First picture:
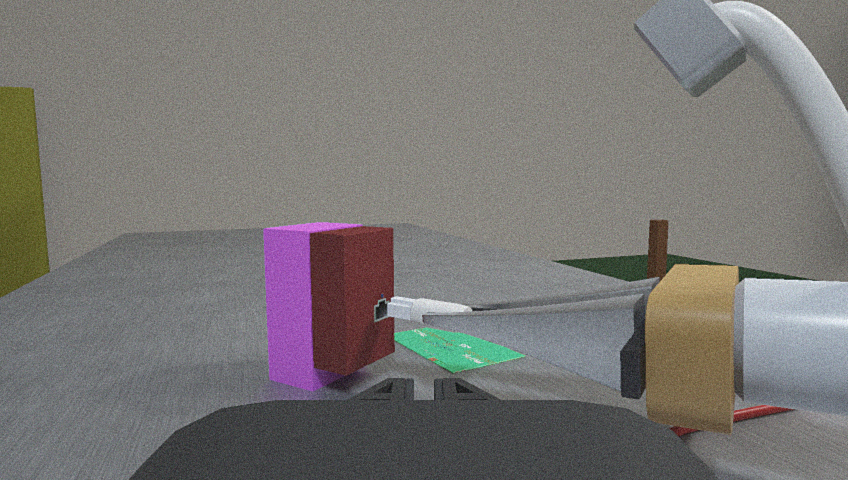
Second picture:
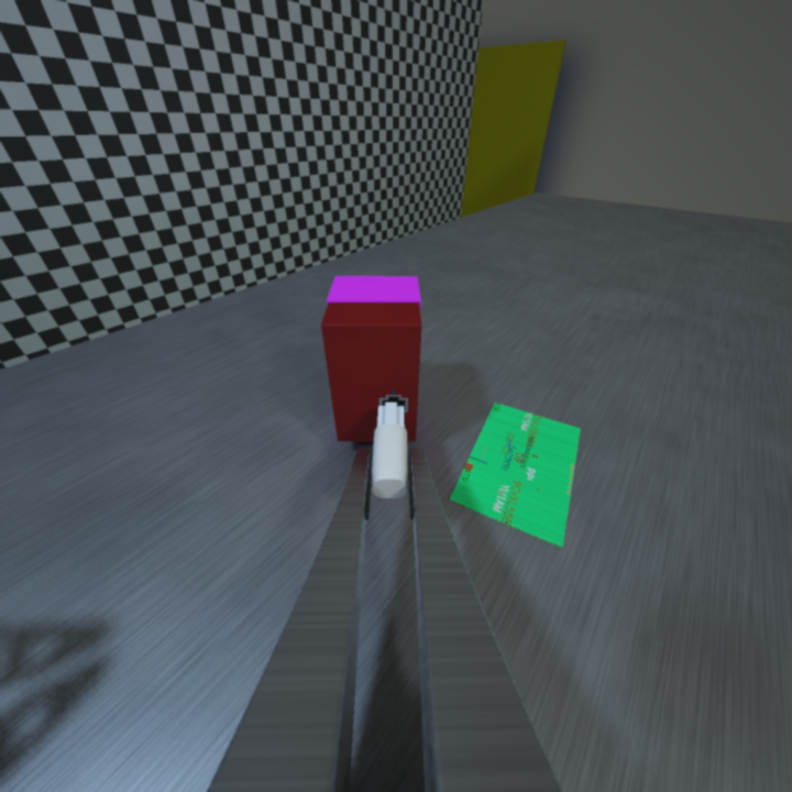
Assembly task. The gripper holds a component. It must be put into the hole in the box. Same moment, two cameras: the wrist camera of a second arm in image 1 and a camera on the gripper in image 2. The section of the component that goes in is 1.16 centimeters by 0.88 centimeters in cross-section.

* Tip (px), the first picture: (393, 307)
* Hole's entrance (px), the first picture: (382, 311)
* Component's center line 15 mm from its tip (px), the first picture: (417, 311)
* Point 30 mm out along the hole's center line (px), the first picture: (429, 318)
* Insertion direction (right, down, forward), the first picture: [-0.85, -0.06, 0.52]
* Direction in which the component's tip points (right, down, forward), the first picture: [-0.85, -0.07, 0.52]
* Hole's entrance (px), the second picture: (393, 405)
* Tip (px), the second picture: (391, 411)
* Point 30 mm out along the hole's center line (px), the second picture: (393, 450)
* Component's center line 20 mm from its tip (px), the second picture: (390, 442)
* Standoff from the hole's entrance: 8 mm
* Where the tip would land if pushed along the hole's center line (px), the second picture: (391, 399)
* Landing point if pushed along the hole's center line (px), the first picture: (380, 305)
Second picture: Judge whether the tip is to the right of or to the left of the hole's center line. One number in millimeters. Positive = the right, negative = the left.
-1
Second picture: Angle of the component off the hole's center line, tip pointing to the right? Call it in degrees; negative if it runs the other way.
0
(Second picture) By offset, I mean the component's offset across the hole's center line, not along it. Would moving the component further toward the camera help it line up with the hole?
No
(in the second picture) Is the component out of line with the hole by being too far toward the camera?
Yes
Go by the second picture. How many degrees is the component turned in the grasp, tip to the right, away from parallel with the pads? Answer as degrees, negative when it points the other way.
1
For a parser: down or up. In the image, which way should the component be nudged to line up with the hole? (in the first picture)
down
